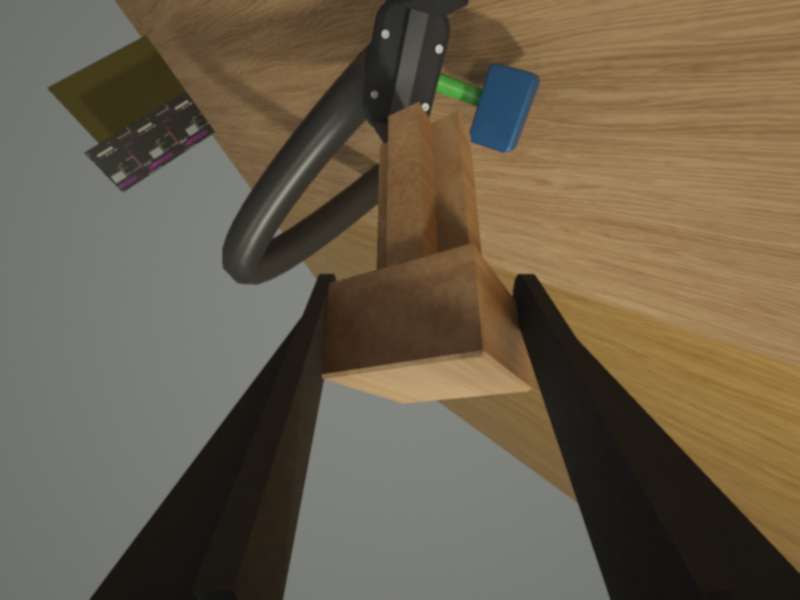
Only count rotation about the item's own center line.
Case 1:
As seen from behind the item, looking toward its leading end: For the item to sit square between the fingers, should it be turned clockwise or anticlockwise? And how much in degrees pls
Clockwise, 30 degrees
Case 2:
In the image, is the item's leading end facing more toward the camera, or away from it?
Away
